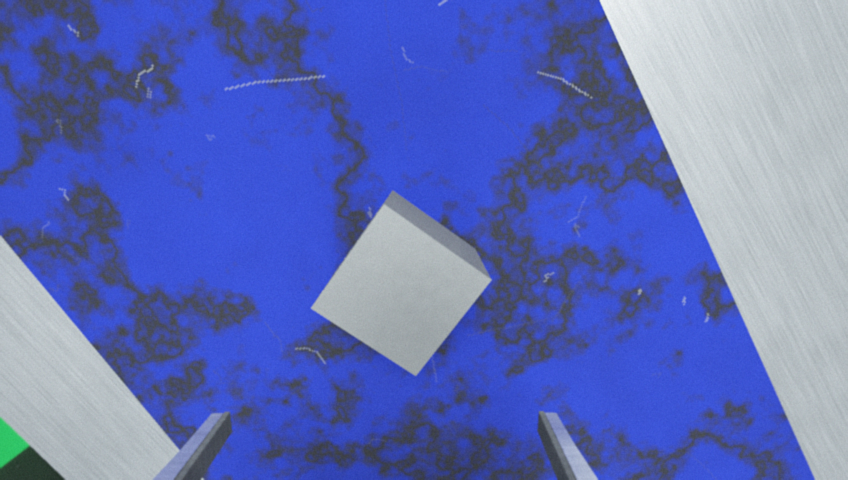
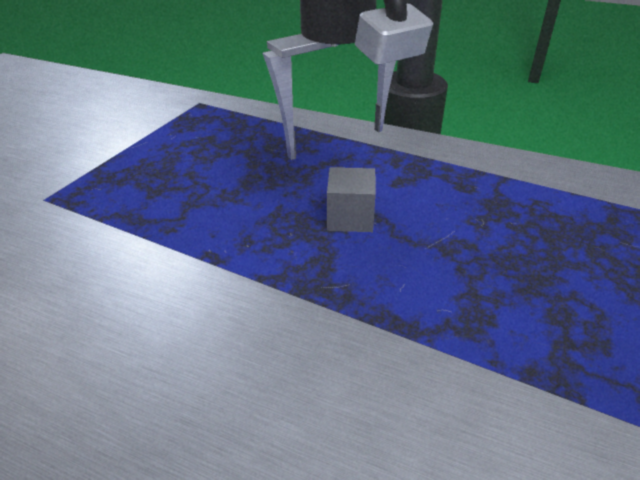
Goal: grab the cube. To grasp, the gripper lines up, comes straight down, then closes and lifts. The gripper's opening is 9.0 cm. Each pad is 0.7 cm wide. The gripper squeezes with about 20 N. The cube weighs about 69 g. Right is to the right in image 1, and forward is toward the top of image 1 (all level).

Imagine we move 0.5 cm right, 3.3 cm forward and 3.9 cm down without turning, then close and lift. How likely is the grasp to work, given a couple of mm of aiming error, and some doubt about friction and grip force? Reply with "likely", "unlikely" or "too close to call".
likely

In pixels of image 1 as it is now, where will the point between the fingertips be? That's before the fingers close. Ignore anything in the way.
[406, 273]
